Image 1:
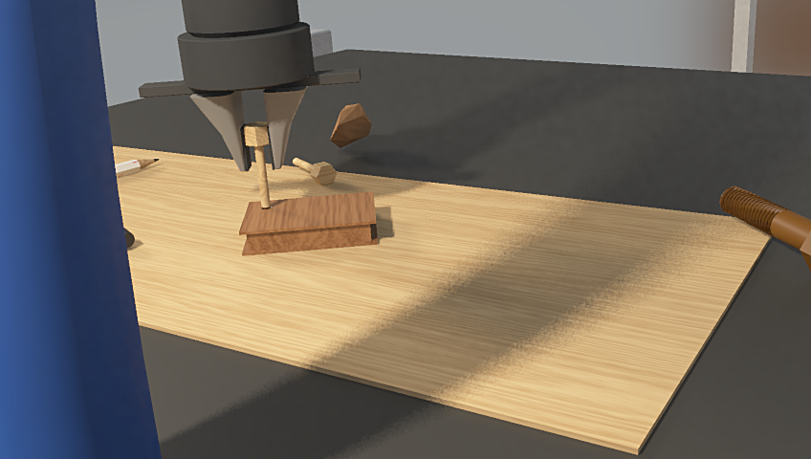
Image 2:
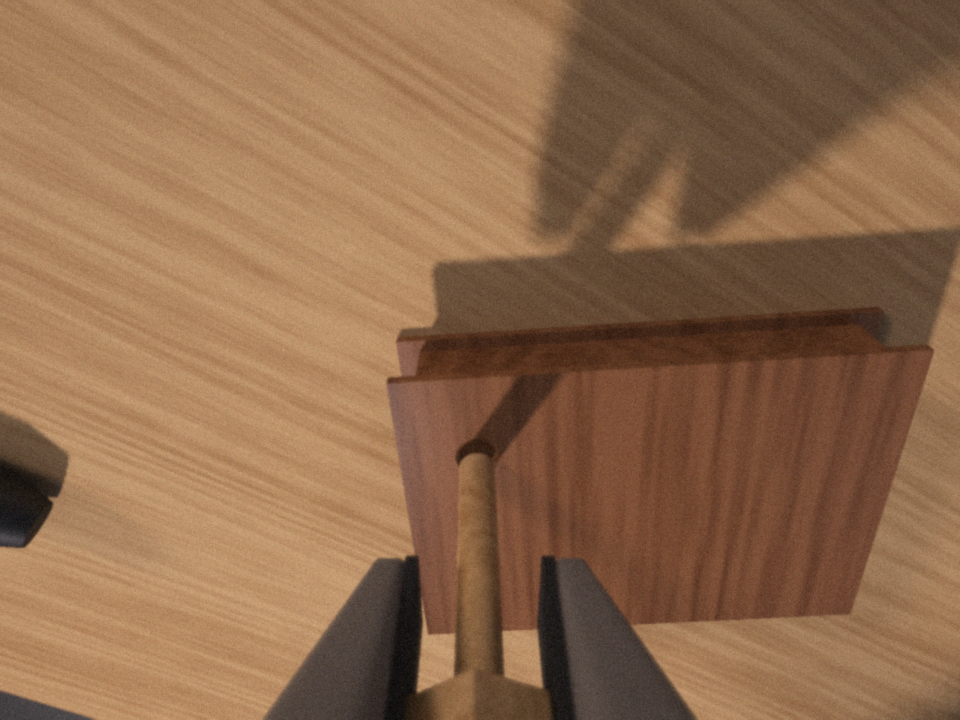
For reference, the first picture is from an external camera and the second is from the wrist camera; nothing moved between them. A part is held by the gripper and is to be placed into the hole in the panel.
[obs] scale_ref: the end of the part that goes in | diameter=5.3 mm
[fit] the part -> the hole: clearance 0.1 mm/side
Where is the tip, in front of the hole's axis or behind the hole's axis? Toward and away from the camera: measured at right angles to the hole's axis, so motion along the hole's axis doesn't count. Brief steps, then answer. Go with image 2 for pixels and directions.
Image 2: tip at (477,467), hole at (477,457)
Image 1: tip at (266,206), hole at (266,207)
Let g be the gap along the axis, d the offset away from image 2's camera, and s the offset to the right in image 2
s ≈ -0.1 mm
In image 2 it looks 1.5 mm out along the axis: 0.62 g + 0.79 d = 1.5
In image 1 it looks 1.0 mm out along the axis: 0.95 g - 0.3 d - 0.06 s = 1.0
Solving: g = 1.3 mm, d = 0.9 mm
So: Behind
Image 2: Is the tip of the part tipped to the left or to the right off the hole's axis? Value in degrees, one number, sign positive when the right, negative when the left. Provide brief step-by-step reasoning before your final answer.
Tip at (477,467)
30 mm back along its center line: (478,641)
If it were straight, that would be at (476,641)
The difference has a component of 1.9 px to the right
At about 9.12 px/mm, that's 1.9 / 9.12 = 0.2 mm
Its tail end leans asin(0.2 / 30) = 0° that way
So: 0
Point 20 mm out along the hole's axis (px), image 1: (262,175)
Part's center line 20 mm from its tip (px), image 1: (262,173)
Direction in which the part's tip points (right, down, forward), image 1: [0.06, 0.94, 0.34]
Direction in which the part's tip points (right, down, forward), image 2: [-0.01, -0.49, 0.87]
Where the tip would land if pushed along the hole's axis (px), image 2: (477,461)
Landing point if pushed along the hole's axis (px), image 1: (266,208)
